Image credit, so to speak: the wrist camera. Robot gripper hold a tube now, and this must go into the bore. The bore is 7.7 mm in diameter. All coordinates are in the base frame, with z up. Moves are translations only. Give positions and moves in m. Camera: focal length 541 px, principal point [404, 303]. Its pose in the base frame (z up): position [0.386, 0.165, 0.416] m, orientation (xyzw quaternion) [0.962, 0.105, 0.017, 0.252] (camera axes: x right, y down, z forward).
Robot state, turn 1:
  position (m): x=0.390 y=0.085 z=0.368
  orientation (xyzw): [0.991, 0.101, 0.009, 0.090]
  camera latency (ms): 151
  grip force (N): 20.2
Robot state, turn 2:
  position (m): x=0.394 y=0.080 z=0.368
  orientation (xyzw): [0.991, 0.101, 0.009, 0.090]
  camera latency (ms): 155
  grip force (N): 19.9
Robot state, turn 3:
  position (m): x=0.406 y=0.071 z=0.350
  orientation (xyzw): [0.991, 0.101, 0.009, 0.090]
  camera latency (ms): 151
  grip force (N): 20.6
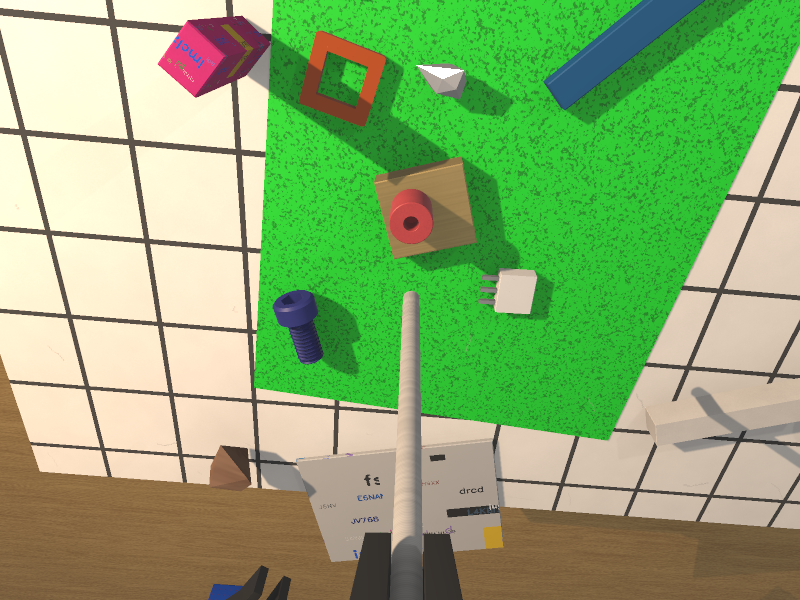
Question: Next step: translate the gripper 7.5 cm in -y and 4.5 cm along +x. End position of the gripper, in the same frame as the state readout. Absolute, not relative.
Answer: x=0.451 y=-0.004 z=0.350

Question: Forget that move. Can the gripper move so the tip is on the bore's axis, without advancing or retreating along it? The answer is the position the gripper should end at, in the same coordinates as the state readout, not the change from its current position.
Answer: x=0.405 y=0.071 z=0.350
